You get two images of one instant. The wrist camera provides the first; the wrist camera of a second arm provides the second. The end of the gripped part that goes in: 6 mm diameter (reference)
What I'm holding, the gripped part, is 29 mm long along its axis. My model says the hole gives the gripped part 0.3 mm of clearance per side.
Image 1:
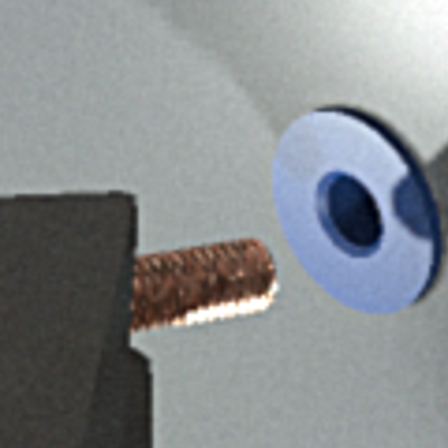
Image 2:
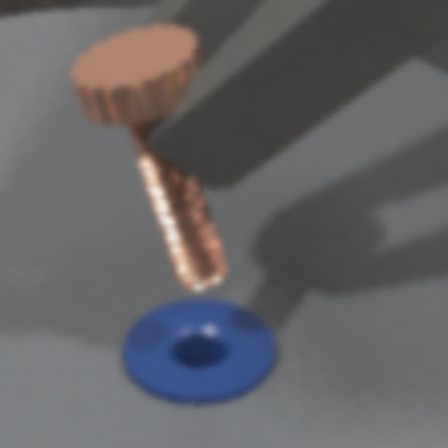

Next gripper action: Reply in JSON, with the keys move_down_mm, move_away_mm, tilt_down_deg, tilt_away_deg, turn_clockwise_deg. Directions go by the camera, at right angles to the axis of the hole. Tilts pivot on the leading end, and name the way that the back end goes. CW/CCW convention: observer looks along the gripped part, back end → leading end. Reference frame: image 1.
{"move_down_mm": -0.7, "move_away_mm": 0.0, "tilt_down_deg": 15, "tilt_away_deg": -3, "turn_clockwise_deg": 0}
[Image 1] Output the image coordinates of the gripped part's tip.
[257, 272]
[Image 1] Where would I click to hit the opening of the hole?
[348, 214]
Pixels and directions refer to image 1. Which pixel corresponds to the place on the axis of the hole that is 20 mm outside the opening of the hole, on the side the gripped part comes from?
[173, 306]
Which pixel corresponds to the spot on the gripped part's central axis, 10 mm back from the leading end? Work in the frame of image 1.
[149, 291]
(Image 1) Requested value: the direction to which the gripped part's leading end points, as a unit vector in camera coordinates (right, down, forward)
[0.81, -0.15, 0.56]
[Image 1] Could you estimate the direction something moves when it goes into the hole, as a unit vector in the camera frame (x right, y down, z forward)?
[0.69, -0.38, 0.62]
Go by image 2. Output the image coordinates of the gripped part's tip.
[202, 275]
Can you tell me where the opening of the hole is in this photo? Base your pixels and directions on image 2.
[199, 346]
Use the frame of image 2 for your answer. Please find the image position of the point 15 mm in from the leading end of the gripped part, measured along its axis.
[168, 166]
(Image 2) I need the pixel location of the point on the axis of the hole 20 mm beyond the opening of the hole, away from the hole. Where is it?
[196, 213]
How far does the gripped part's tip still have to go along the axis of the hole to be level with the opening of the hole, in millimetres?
11 mm
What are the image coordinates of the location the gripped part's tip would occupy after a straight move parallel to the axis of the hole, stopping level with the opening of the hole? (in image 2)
[204, 348]
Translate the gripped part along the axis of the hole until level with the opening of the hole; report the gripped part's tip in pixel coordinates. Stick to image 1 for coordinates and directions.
[352, 222]
